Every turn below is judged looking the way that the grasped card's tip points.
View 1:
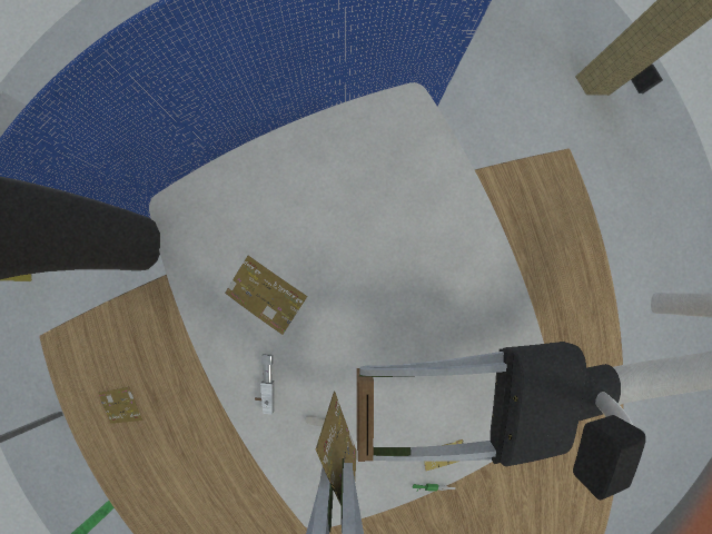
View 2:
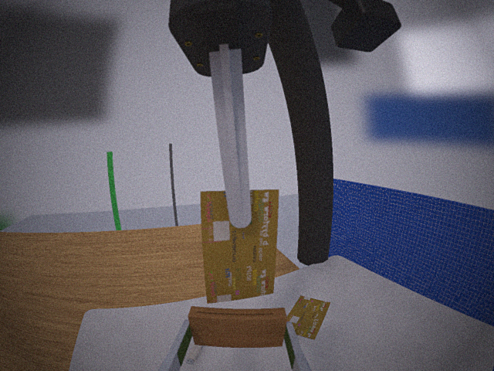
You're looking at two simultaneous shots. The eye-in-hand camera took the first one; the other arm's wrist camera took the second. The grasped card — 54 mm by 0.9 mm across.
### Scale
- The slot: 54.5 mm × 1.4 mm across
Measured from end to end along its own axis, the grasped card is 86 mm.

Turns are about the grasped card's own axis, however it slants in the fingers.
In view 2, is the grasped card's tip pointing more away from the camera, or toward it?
away
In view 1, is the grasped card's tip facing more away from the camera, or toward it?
away
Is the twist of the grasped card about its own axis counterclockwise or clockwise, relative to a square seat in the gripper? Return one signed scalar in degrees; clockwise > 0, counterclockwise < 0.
-17
